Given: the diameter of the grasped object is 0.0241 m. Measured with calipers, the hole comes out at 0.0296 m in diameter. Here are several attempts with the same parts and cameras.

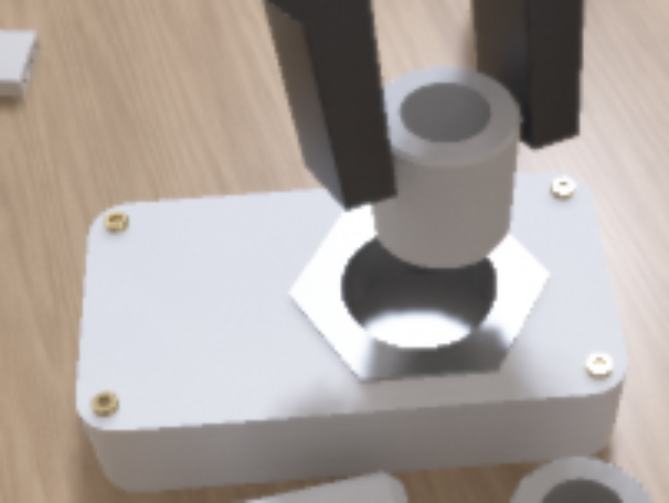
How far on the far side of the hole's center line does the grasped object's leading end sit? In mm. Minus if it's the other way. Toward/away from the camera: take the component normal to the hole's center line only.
0
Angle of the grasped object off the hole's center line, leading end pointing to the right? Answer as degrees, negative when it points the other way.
-1
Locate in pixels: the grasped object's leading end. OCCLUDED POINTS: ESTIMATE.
(441, 217)

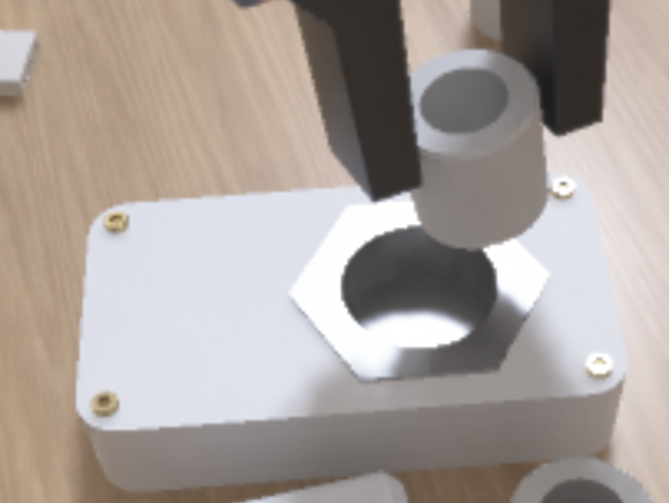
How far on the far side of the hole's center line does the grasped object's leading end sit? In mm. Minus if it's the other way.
+6
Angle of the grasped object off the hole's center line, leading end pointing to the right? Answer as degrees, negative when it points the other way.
+9
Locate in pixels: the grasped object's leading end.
(480, 195)

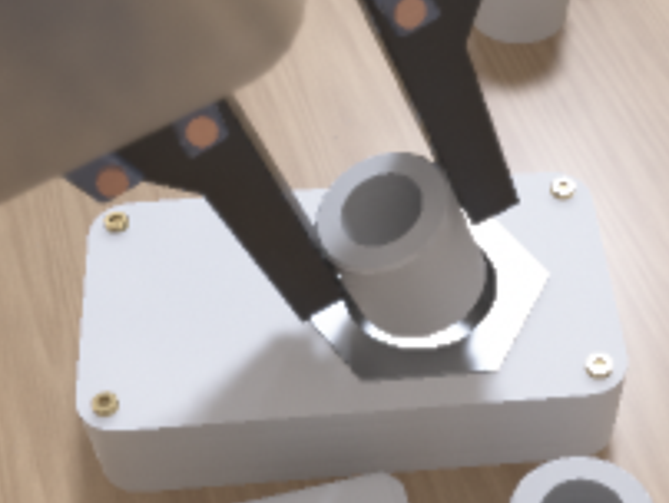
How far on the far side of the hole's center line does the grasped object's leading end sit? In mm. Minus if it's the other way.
-3
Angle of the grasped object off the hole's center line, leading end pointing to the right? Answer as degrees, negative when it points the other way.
+16
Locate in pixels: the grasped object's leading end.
(421, 281)

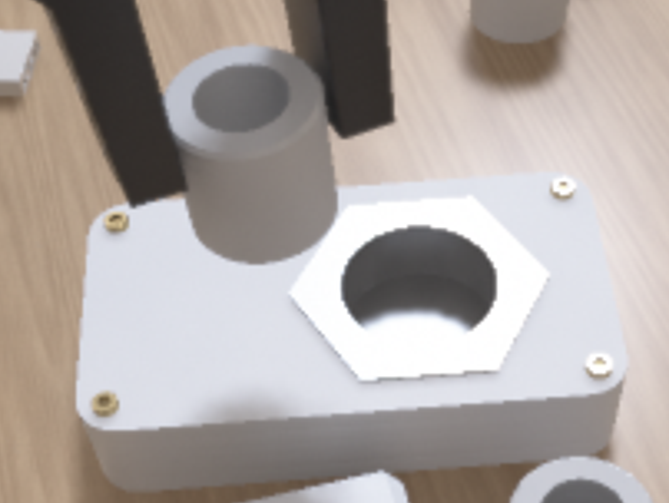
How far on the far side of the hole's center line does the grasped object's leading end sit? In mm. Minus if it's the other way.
-7
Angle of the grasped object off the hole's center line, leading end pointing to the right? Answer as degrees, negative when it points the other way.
+2
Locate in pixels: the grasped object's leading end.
(264, 207)

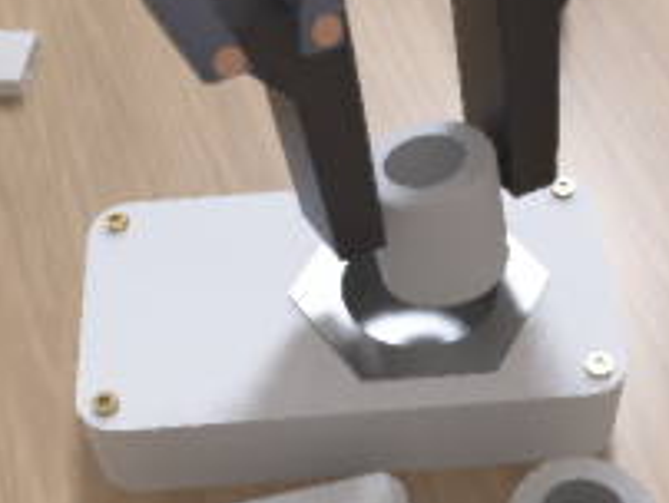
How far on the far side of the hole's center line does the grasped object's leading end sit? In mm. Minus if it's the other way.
+2
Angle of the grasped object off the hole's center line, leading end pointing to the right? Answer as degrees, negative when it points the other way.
+9
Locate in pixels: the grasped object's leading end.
(445, 261)

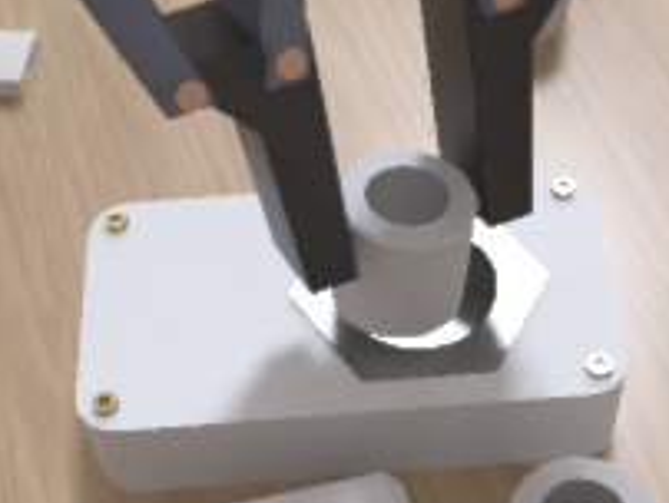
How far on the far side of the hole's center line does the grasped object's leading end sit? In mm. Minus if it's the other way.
-3
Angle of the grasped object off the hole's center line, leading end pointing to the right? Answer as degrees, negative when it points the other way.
-6
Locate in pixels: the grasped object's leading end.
(396, 289)

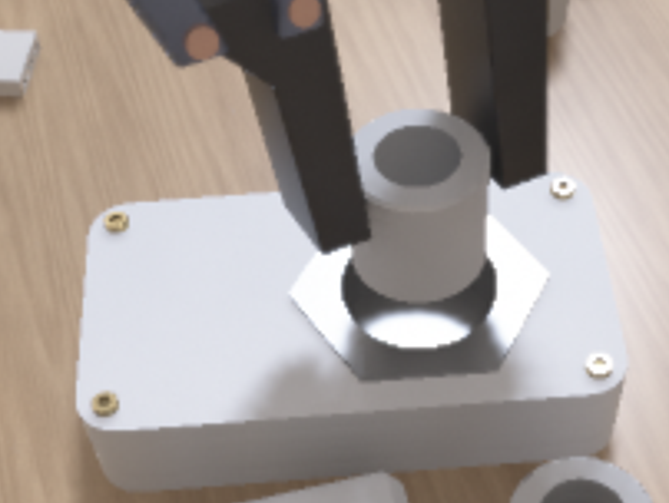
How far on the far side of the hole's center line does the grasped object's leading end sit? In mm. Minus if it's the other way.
0
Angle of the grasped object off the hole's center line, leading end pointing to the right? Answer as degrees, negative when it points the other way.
0
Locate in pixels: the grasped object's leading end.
(418, 250)

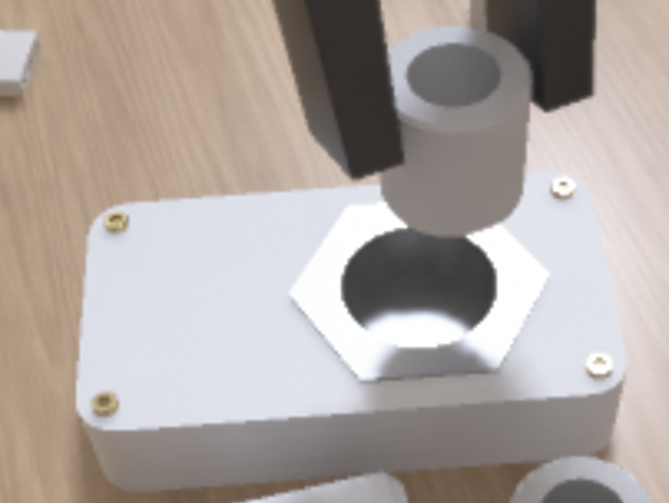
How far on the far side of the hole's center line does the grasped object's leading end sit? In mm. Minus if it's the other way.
0
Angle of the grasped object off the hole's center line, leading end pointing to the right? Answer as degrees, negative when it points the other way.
0
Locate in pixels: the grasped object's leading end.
(451, 183)
